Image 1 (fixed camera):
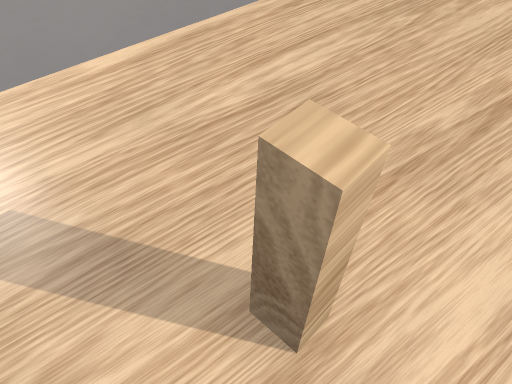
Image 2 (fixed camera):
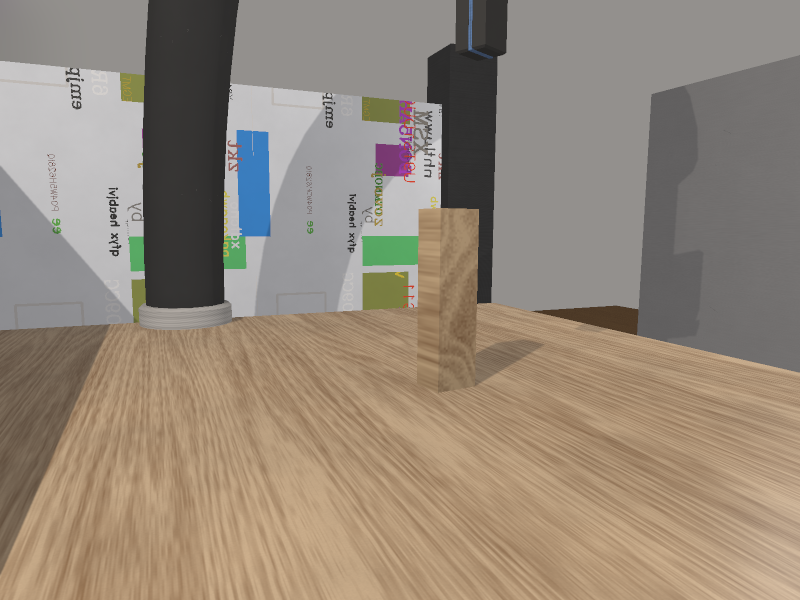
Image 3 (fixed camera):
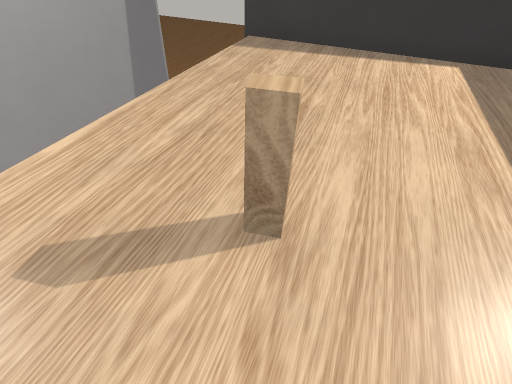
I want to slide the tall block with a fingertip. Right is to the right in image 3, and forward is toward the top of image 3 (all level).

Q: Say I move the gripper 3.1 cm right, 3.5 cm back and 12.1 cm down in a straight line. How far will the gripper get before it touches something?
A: All the way
